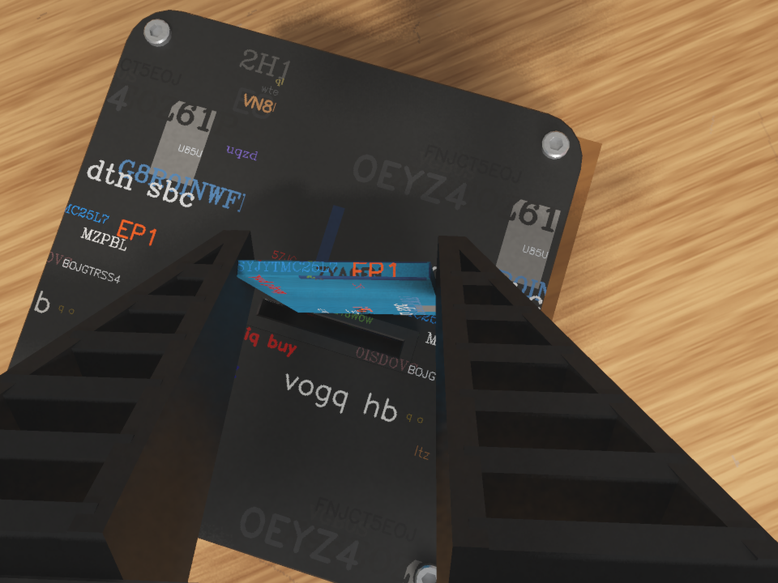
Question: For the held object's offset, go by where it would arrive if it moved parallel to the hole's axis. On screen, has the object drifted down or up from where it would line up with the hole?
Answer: Up
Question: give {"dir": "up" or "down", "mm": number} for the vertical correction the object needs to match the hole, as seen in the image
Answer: {"dir": "down", "mm": 3.2}
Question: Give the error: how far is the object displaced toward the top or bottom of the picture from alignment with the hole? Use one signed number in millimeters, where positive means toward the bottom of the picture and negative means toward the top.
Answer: -3.2 mm
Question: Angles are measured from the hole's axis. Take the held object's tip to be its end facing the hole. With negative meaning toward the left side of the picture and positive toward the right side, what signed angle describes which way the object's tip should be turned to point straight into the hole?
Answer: -5°
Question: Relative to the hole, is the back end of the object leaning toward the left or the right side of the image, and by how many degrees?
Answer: Toward the left side, 5 degrees
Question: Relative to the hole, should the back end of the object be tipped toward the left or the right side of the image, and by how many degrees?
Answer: Toward the right side, 5 degrees
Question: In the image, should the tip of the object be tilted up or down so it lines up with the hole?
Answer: up
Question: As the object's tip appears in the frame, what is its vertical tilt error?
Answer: Tip tilted down
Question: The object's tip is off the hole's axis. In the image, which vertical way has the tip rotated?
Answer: Down
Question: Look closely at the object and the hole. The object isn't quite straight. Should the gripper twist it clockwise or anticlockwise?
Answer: clockwise
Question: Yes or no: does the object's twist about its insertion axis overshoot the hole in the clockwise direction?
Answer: No
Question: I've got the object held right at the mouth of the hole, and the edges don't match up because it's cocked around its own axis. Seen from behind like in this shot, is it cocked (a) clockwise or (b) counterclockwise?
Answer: b
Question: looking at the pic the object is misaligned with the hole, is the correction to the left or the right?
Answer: to the left
